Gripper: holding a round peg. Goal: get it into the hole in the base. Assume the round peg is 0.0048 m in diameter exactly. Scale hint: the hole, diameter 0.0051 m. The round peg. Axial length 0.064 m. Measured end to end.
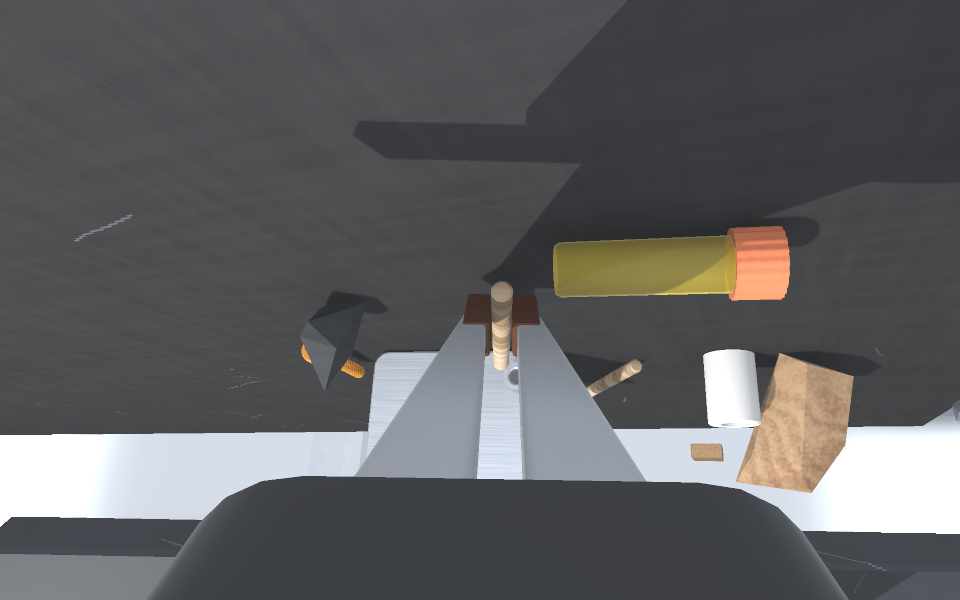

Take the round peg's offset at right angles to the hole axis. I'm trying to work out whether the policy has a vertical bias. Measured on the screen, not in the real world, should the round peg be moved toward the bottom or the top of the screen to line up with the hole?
Bottom
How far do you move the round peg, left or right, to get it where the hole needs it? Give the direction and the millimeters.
2 mm right
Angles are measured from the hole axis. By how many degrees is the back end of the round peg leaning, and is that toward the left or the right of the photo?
10°, toward the right.
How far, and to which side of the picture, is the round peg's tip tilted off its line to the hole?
10° to the left
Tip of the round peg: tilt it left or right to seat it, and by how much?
Right by 10°
